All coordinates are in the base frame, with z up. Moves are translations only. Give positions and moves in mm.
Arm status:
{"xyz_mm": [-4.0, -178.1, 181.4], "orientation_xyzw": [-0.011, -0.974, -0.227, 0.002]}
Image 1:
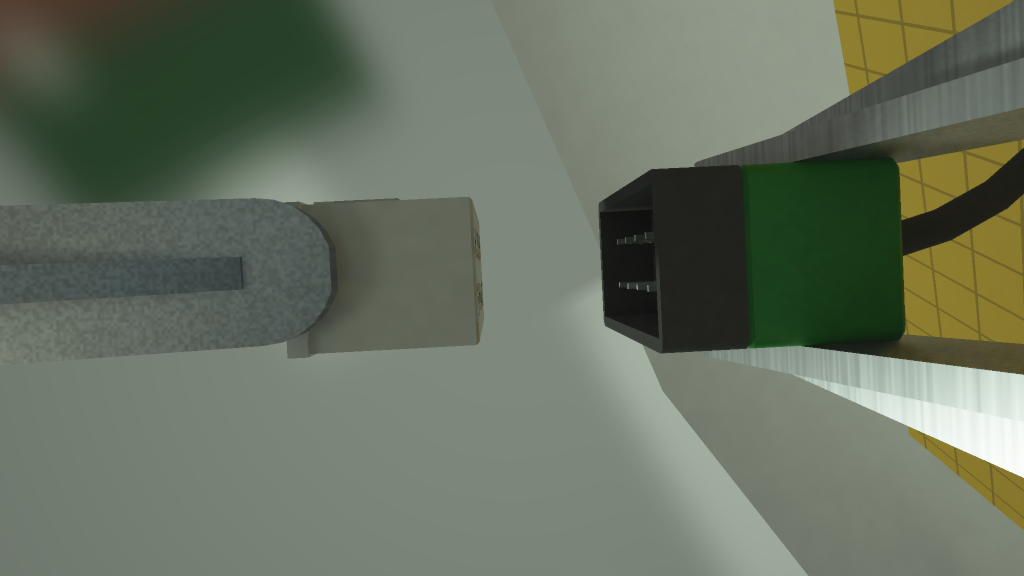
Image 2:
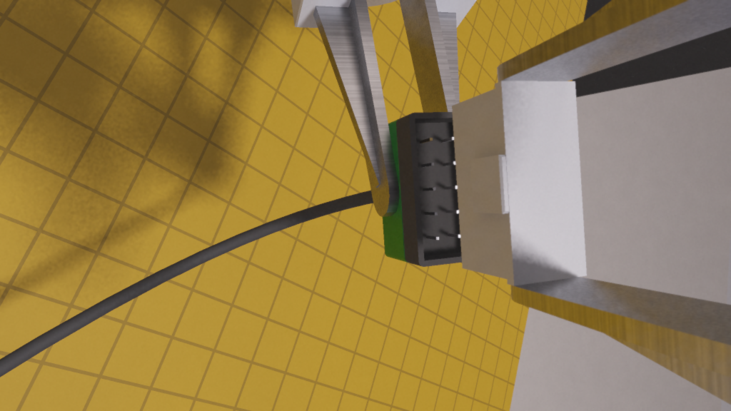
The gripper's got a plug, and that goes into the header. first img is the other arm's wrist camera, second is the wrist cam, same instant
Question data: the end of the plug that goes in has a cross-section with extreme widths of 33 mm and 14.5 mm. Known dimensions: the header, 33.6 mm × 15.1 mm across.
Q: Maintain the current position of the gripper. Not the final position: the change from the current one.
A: [0.0, 0.0, 0.0]

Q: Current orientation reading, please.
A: [-0.011, -0.974, -0.227, 0.002]
